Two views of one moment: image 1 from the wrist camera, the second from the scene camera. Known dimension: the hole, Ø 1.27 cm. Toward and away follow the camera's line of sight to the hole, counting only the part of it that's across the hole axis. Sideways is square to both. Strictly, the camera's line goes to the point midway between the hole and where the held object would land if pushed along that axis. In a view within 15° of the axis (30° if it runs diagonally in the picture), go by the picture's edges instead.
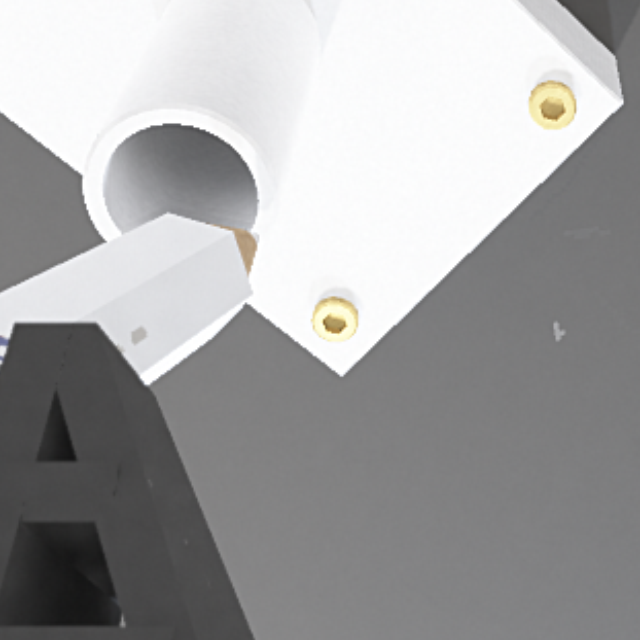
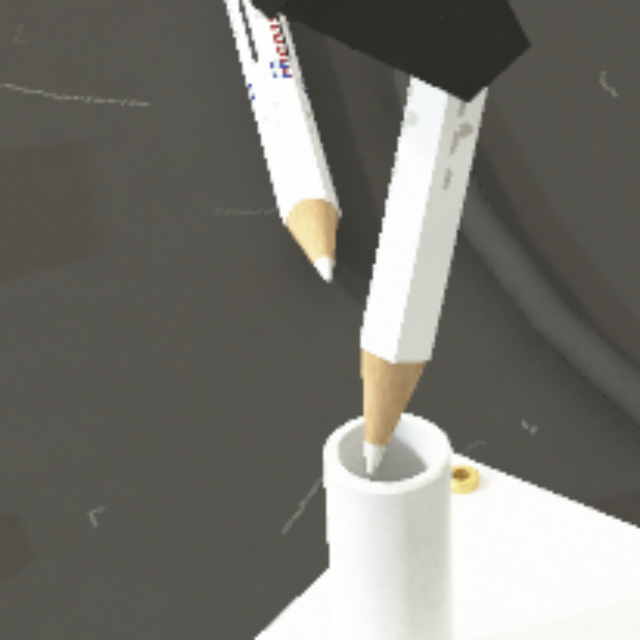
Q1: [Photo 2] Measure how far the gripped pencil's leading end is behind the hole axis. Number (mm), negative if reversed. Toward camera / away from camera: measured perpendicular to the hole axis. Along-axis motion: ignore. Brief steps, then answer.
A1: Photo 2: leading end at (370, 471), hole at (387, 450)
Photo 1: leading end at (253, 237), hole at (181, 195)
Let g be the gap along the axis, d the offset away from photo 2's camera, and s the offset to the right in photo 2
s ≈ -2.2 mm
In photo 2 it looks -2.5 mm out along the axis: 0.78 g + 0.62 d = -2.5
In photo 1 it looks 6.6 mm across the axis (right is positive): -0.96 d - 0.29 s = 6.6
Solving: g = 1.7 mm, d = -6.2 mm
Final answer: -6.2
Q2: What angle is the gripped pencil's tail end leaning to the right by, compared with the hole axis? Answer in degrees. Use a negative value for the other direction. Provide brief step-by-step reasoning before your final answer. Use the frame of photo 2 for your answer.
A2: Leading end at (370, 471)
30 mm back along its center line: (415, 247)
If it were straight, that would be at (361, 267)
The difference has a component of 54.9 px to the right
At about 8.63 px/mm, that's 54.9 / 8.63 = 6.4 mm
Its tail end leans asin(6.4 / 30) = 12° that way, so its leading end points to the left
Final answer: 12
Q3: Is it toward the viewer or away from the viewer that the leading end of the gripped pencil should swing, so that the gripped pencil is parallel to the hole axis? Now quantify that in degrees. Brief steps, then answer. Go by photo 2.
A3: If it were straight, the gripped pencil would be seen about 51° from end-on
It's seen about 62° from end-on
Its tail end leans 62 - 51 = 11° away from the viewer, so its leading end points toward the viewer
Final answer: away, 11 degrees
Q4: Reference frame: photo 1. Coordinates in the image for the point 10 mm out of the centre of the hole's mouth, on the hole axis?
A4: (162, 243)
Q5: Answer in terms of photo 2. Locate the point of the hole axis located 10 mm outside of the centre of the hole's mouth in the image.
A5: (385, 385)
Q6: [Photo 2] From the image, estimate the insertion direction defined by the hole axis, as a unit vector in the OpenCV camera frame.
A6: [0.03, 0.70, 0.72]
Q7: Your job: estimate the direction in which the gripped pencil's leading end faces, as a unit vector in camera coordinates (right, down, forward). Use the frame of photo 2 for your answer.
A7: [-0.18, 0.80, 0.57]
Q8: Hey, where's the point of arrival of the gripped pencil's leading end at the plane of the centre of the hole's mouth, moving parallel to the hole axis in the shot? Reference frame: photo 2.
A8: (370, 482)
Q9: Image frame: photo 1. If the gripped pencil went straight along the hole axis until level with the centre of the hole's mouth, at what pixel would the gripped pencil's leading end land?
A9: (256, 229)
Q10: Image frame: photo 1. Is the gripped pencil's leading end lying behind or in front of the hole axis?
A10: behind
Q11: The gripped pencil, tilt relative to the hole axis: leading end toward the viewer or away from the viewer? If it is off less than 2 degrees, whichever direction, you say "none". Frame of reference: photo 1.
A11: away
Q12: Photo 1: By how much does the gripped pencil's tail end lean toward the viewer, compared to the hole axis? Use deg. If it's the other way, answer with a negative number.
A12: 10
